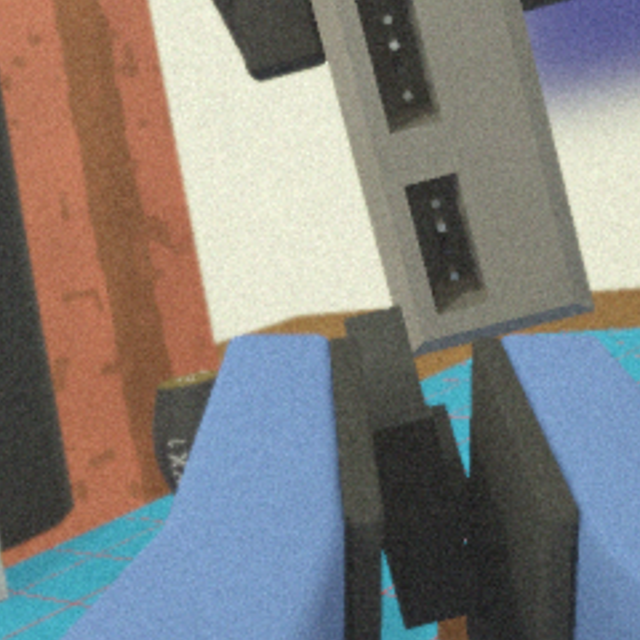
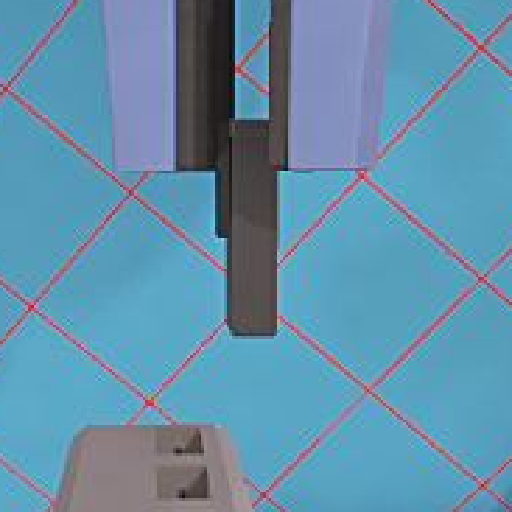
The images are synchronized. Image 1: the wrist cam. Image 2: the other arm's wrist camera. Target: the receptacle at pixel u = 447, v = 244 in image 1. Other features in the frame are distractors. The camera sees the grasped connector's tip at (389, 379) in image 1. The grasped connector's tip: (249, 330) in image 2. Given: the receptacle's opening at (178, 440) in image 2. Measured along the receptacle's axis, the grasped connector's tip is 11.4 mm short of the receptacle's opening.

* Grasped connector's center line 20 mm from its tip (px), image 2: (251, 155)
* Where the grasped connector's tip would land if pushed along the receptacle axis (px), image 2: (249, 427)
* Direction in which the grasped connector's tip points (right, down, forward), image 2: [0.01, 0.99, 0.11]
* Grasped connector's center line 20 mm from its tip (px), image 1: (413, 496)
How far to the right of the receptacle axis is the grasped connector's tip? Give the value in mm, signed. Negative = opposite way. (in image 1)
-8.7
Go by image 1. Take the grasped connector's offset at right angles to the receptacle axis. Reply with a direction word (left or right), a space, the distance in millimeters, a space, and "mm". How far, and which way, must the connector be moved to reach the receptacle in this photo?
right 8.7 mm
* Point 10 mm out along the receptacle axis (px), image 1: (461, 275)
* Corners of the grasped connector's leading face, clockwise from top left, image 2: (225, 324), (267, 324), (276, 337), (231, 337)
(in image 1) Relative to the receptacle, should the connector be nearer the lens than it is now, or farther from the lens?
Nearer
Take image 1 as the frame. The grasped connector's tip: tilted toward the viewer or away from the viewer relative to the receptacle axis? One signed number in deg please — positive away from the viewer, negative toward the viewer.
-1.5
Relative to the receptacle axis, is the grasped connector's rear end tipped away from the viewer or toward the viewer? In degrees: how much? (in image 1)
Away, 1.5°
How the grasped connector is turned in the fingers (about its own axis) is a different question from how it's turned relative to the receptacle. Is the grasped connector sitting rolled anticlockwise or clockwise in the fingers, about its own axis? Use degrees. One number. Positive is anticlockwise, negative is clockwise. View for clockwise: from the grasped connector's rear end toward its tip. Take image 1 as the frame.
14.7
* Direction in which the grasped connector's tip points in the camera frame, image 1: [0.00, -0.16, 0.99]
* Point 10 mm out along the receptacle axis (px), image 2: (178, 352)
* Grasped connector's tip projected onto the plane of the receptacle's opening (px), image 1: (380, 334)
